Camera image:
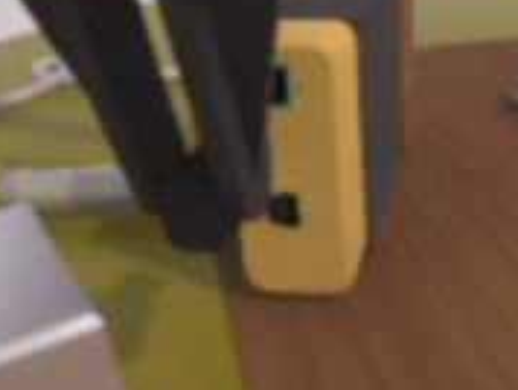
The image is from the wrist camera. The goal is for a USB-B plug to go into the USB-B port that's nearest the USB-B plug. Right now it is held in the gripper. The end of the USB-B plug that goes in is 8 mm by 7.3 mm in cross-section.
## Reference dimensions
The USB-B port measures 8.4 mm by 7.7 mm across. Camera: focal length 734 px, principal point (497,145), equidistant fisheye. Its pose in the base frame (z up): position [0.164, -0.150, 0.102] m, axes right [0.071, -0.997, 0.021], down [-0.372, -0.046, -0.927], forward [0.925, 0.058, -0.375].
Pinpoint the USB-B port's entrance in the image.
(270,85)
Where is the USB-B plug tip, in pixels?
(257,135)
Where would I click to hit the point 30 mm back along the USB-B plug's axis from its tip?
(208,198)
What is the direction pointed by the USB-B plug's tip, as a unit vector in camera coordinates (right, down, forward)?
[0.00, -0.37, 0.93]
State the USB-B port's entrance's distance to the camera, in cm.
16.0 cm
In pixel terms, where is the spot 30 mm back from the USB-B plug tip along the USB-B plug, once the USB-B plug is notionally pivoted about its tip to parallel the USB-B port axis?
(208,198)
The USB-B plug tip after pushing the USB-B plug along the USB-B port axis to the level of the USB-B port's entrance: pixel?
(267,122)
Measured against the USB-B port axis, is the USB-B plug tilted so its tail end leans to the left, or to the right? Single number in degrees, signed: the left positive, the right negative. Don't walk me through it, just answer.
0
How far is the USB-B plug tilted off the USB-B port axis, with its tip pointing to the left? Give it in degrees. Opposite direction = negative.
0
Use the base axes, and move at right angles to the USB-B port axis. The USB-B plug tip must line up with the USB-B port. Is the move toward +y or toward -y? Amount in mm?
-y, 1.4 mm
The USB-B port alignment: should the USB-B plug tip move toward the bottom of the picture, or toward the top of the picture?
up
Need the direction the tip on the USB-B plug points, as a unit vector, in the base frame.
[1.00, 0.07, 0.00]
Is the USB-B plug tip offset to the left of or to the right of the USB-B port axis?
left
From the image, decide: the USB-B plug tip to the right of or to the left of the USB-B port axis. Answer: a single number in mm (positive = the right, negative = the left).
-1.6
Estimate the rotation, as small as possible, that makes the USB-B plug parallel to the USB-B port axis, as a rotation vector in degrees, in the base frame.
[0, 0, 0]
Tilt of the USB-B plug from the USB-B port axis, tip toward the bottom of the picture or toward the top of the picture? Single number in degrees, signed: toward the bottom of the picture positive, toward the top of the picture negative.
0
